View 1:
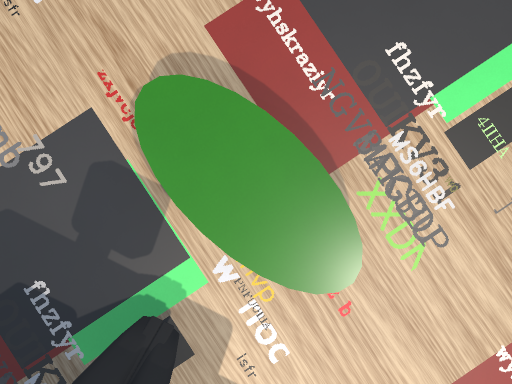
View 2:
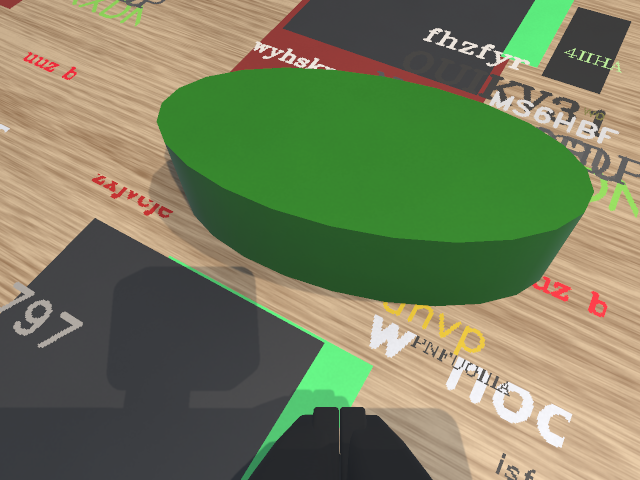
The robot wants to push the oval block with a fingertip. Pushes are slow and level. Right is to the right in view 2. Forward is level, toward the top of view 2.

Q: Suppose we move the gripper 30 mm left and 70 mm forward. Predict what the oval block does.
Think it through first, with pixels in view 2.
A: The push goes from (339, 424) to (230, 172).
In view 2, it goes mostly up.
The center of mass is at (358, 183). Projected to the push's height, it's at (359, 168).
The push's line passes left of the center of mass.
Pushing up, left of the center of mass, turns it clockwise.
Answer: It slides, and turns clockwise by about 20° (seen from above).

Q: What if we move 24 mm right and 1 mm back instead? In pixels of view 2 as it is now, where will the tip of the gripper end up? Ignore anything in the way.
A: (457, 426)

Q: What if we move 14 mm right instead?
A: (404, 423)

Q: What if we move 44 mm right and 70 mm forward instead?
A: (492, 164)

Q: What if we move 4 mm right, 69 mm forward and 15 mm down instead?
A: (349, 205)

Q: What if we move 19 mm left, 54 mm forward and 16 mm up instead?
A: (257, 179)
